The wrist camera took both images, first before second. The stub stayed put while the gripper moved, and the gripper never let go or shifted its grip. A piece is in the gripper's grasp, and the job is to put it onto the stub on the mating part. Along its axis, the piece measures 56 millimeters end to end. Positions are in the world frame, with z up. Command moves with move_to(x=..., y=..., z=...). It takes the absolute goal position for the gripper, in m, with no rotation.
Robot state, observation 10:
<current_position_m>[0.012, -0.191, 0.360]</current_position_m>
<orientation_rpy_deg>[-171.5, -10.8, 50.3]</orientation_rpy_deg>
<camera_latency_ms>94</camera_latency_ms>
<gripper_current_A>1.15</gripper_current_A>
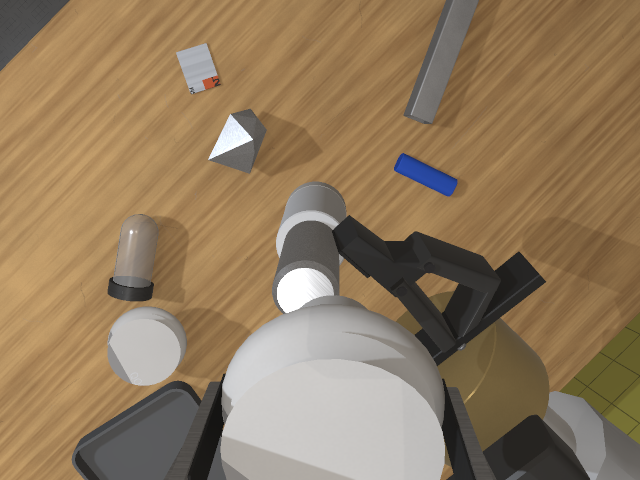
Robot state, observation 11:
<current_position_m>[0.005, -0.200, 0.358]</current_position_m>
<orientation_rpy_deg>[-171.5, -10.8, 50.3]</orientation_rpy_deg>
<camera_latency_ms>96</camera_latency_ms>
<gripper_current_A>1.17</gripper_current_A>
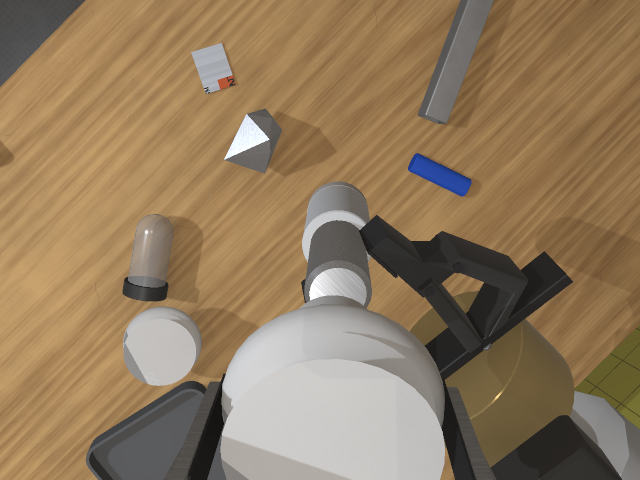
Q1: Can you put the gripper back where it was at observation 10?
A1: move_to(x=0.012, y=-0.191, z=0.360)
